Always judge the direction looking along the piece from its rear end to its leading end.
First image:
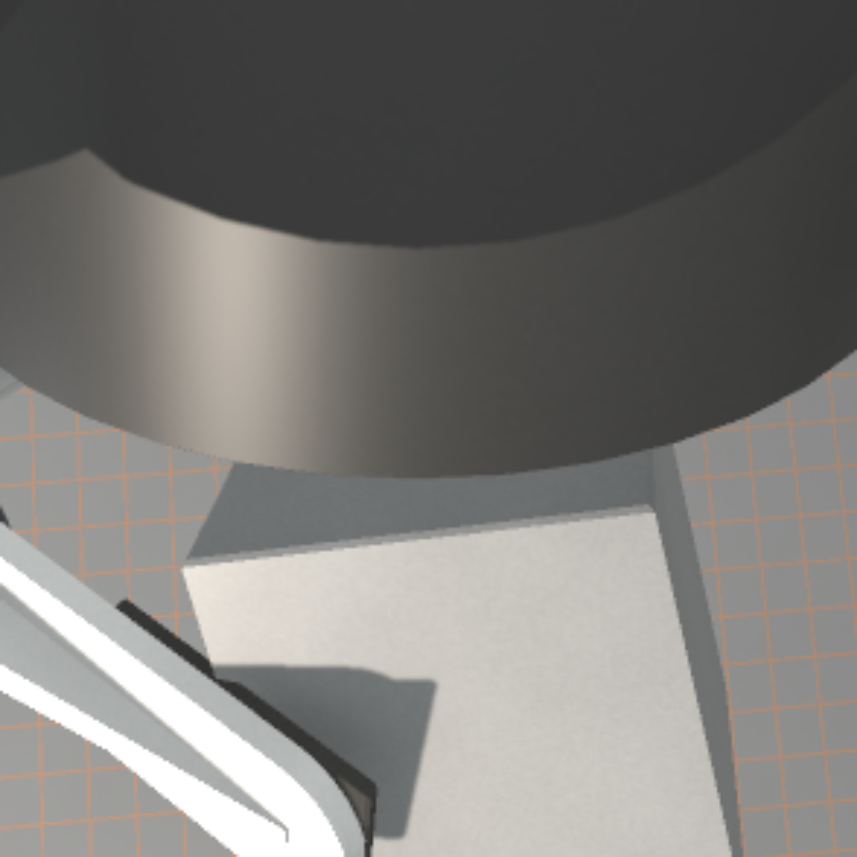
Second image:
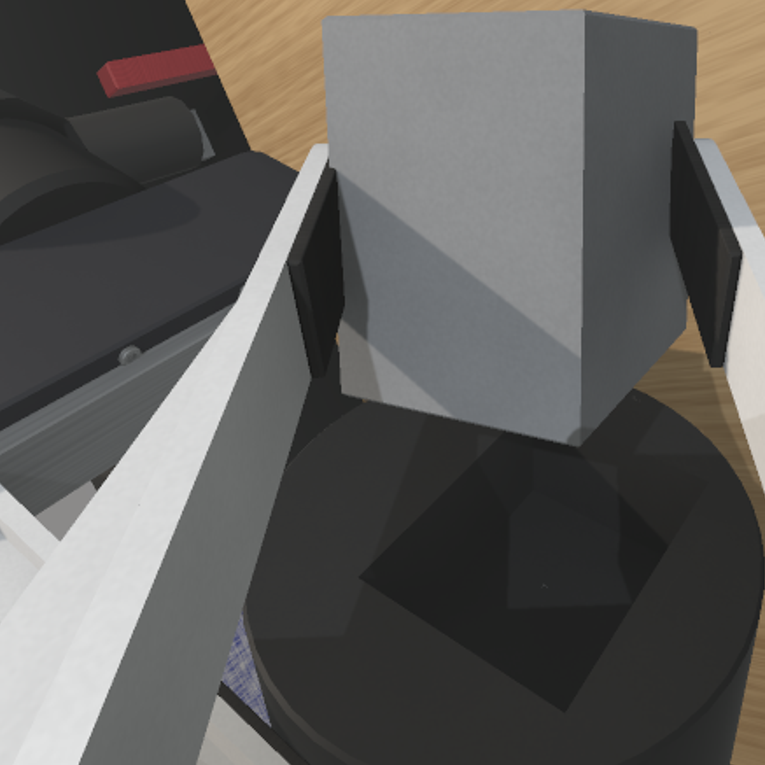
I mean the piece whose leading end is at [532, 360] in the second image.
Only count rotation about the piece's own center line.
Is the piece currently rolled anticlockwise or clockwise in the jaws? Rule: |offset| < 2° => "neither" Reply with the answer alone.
Clockwise
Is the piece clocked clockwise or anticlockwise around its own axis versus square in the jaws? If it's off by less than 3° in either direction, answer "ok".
Clockwise
